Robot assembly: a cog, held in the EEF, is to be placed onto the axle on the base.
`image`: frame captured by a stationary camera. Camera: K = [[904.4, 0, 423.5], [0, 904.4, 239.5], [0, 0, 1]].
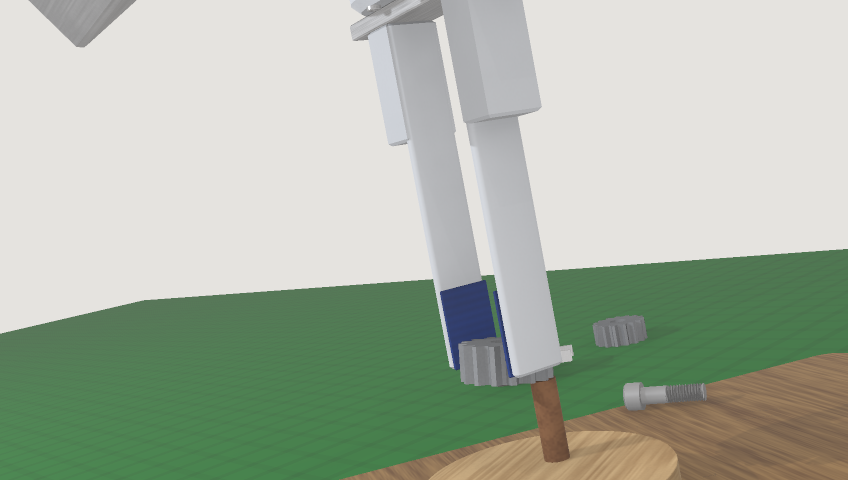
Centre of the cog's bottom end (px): (507, 378)
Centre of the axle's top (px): (542, 378)
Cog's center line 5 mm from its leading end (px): (506, 364)
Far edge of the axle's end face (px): (541, 375)
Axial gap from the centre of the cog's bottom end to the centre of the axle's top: 3.2 mm
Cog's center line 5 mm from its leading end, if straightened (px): (504, 364)
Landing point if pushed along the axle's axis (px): (508, 387)
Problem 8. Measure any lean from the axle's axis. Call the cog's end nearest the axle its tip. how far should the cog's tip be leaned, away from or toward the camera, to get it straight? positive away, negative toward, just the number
+4°
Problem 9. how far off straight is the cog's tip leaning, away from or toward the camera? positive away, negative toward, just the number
-4°
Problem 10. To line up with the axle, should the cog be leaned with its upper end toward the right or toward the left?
Its upper end should be leaned toward the left.
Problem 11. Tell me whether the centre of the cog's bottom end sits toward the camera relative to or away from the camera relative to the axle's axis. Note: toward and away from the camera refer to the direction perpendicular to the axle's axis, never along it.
Toward
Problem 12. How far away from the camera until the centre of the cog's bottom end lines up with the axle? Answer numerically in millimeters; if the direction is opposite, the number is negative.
4.5
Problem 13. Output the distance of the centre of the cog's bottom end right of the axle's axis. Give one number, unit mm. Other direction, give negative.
-12.1
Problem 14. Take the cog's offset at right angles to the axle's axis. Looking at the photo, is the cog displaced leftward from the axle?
Yes
